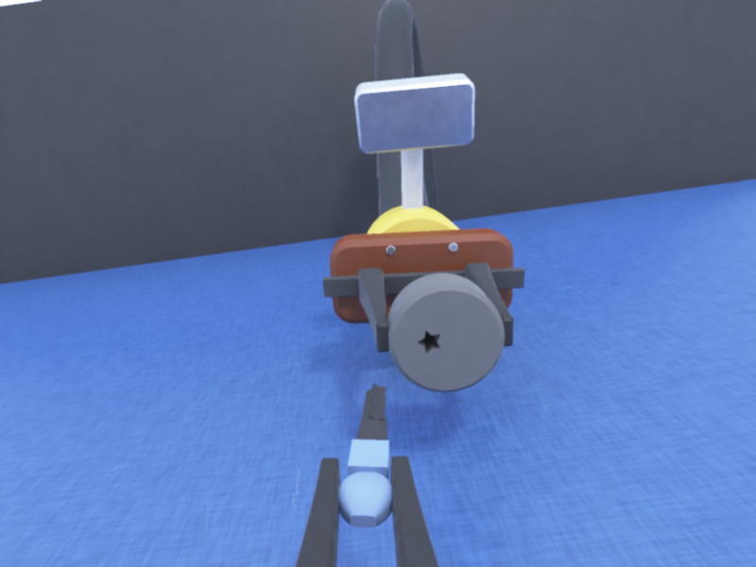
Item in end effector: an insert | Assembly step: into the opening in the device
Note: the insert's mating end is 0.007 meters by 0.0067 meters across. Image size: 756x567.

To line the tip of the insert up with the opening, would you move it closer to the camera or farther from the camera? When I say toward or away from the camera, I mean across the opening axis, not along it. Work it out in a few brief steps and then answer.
Leading end at (377, 391), opening at (430, 342)
Gap along the axis ≈ 23.3 mm
Pushed straight in, it lands at (376, 362)
Its miss has a component of 11.8 px farther from the camera
Scale that way ≈ 2.46 px/mm
Offset = 11.8 / 2.46 = 4.8 mm
=> closer

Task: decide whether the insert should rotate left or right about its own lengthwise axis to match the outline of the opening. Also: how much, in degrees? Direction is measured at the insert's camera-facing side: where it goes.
left, 2°

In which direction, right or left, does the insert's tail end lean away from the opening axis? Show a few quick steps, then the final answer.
Leading end at (377, 391)
50 mm back along its center line: (364, 505)
If it were straight, that would be at (379, 493)
The difference has a component of 16.9 px left
At about 4.27 px/mm, that's 16.9 / 4.27 = 4.0 mm
Its tail end leans asin(4.0 / 50) = 5° that way, so its leading end points right
=> left

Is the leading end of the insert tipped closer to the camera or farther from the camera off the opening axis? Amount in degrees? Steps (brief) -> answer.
If it were straight, the insert would be seen about 27° from end-on
It's seen about 31° from end-on
Its tail end leans 31 - 27 = 4° farther from the camera, so its leading end points closer to the camera
=> closer, 4°
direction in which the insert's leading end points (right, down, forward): [0.06, -0.32, 0.95]
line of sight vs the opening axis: 23°
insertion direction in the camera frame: [-0.01, -0.25, 0.97]
